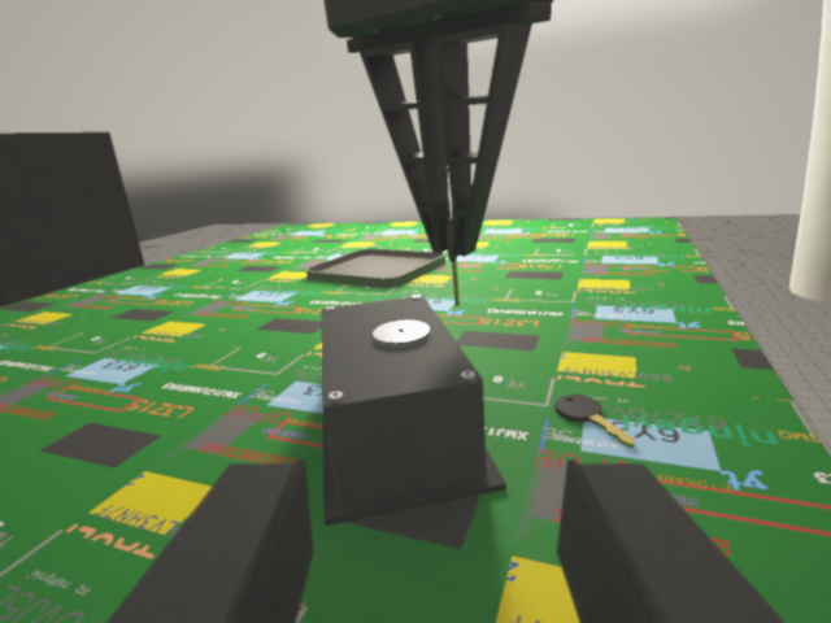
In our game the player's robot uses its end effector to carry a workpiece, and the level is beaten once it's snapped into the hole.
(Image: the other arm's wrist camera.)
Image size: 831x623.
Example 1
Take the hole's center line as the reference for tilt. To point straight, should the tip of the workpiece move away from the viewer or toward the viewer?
toward
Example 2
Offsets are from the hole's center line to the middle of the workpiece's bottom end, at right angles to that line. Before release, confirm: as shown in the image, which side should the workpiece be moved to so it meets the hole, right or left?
Left
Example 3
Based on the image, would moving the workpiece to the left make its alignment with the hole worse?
No
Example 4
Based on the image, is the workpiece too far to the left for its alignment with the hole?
No
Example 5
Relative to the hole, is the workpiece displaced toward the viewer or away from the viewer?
Away from the viewer
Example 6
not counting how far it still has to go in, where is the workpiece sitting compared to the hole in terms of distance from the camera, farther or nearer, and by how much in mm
farther, 28.9 mm
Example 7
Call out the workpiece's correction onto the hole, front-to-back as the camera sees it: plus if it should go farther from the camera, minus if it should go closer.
-28.9 mm
